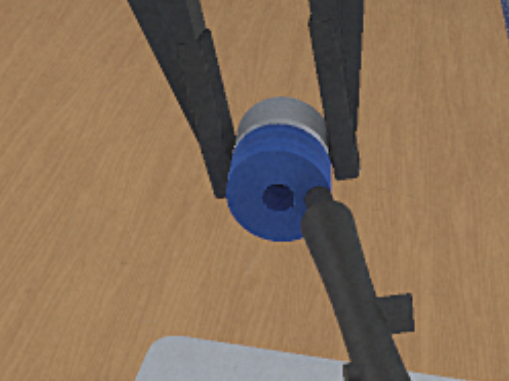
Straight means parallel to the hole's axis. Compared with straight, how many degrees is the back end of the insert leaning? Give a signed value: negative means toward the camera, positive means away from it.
-2°

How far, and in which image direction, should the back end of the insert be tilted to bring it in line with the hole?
12° to the left

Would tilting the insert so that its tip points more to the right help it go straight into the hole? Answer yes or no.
yes

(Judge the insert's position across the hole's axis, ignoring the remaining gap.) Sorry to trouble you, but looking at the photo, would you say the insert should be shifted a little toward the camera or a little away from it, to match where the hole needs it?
away

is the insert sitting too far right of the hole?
yes

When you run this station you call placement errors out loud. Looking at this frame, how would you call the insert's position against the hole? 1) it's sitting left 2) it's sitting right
2

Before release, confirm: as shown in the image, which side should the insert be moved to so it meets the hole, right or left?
Left
